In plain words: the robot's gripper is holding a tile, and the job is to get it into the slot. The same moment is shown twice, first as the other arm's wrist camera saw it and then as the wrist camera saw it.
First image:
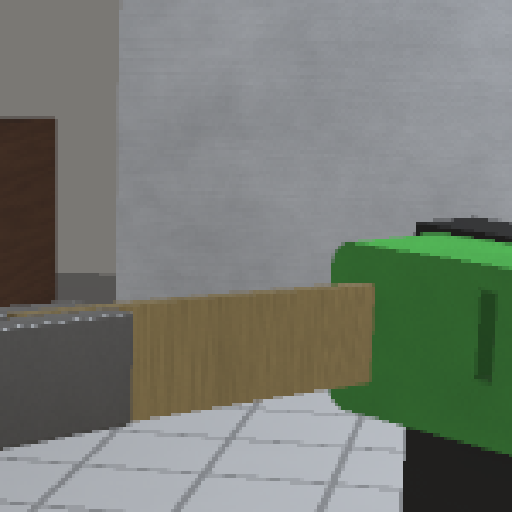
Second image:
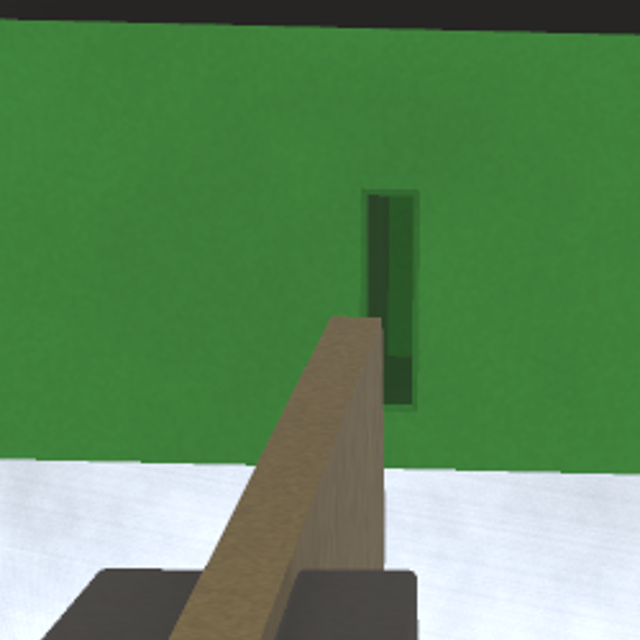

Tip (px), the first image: x=365, y=332
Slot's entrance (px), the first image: x=484, y=337
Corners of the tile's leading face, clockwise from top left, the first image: x=361, y=282, x=376, y=284, x=370, y=382, x=355, y=379
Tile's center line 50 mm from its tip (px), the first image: x=190, y=353
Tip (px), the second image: x=359, y=439
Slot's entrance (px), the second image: x=389, y=301
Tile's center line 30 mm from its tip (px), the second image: x=328, y=532
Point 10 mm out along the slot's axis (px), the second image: x=383, y=313
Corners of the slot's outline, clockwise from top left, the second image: x=367, y=195, x=413, y=196, x=411, y=405, x=365, y=404
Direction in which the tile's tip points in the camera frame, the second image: [0.01, -0.29, 0.96]
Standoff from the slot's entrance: 44 mm
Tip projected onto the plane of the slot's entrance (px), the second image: x=390, y=365
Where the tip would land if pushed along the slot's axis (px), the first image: x=485, y=310
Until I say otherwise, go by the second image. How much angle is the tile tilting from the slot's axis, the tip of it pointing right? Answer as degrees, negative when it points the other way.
0
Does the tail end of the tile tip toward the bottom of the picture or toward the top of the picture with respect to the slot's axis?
Down
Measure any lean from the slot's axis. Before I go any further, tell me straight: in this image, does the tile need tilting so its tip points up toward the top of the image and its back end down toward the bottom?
No
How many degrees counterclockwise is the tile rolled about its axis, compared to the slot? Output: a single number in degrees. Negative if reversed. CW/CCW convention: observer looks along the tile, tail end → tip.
1
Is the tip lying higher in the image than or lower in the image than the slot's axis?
Lower
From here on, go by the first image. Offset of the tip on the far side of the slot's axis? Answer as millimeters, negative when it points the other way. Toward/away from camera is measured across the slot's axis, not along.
-2
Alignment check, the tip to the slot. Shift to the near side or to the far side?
Far side
